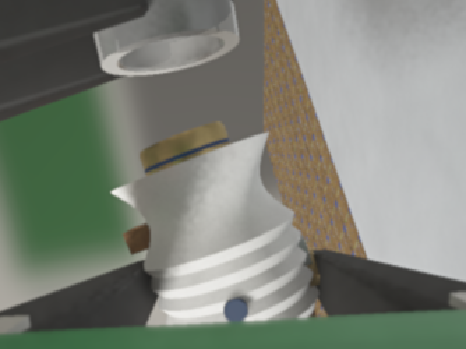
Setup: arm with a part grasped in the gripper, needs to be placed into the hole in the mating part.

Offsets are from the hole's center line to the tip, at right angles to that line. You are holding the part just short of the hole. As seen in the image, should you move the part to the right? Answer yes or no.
Yes

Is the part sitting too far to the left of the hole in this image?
Yes

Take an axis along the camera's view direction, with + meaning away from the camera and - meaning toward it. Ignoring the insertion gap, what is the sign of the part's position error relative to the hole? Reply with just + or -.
-

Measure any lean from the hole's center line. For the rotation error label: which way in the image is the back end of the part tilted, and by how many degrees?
Right, 9°

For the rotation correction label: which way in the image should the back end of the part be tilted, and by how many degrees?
Left, 9°

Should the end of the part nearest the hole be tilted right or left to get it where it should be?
right
